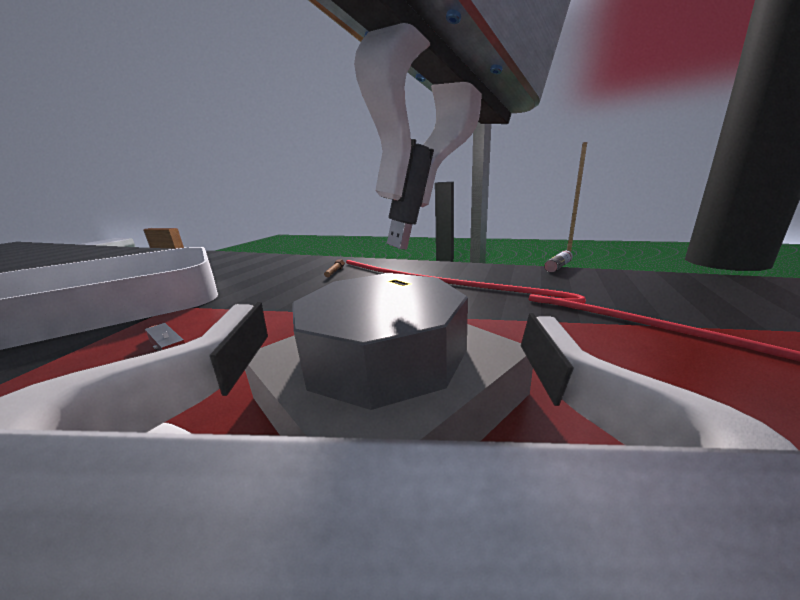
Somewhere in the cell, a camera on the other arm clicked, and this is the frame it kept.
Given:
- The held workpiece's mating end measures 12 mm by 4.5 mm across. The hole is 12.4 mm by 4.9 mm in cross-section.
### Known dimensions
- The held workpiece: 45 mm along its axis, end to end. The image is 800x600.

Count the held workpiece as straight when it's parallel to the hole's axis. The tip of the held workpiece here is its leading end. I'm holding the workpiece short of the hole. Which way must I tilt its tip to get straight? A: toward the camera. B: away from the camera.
B
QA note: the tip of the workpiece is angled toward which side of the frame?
Left
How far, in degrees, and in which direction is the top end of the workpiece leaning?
16° to the right
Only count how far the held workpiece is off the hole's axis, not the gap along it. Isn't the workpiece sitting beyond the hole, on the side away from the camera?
No
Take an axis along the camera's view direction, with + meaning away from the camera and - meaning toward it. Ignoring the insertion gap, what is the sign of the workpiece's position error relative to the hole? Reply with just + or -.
-
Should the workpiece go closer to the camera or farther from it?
Farther
